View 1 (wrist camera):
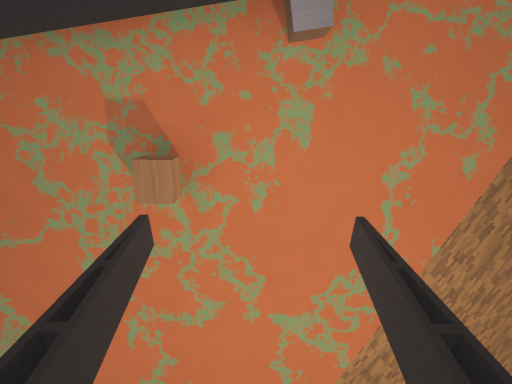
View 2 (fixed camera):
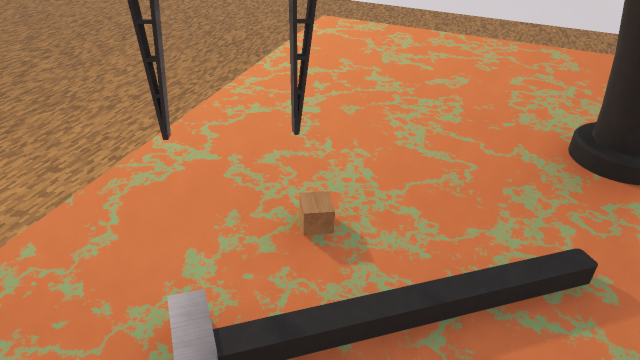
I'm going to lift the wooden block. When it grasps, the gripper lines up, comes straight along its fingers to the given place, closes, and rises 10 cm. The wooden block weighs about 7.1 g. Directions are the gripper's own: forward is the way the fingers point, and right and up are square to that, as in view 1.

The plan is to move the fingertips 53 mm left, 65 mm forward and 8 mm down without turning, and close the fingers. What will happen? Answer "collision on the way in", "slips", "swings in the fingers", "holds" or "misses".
holds
